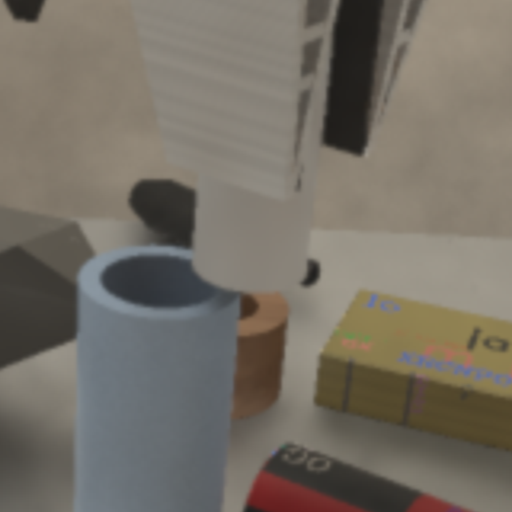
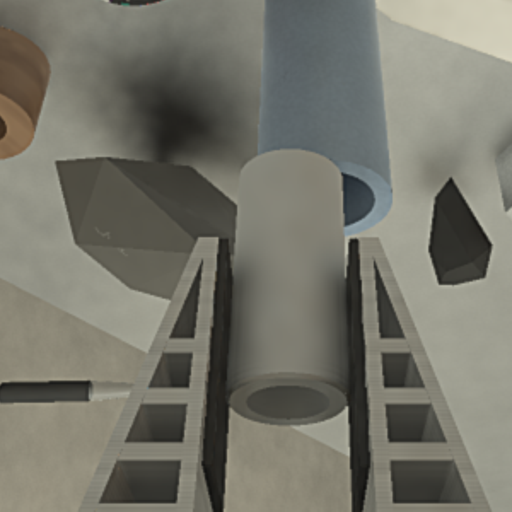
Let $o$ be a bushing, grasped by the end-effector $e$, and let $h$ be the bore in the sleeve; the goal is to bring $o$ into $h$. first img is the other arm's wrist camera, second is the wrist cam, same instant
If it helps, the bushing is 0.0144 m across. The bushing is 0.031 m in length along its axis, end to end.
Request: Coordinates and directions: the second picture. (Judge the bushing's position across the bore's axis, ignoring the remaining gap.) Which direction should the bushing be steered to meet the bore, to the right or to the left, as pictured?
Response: It should be steered to the right.
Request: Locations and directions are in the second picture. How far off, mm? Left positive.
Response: 4.9 mm
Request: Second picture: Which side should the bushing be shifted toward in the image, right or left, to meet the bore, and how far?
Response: Right, 4.9 mm
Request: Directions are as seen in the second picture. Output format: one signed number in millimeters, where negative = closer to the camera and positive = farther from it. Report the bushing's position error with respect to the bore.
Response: -10.1
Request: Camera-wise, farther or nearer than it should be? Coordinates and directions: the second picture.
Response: Nearer
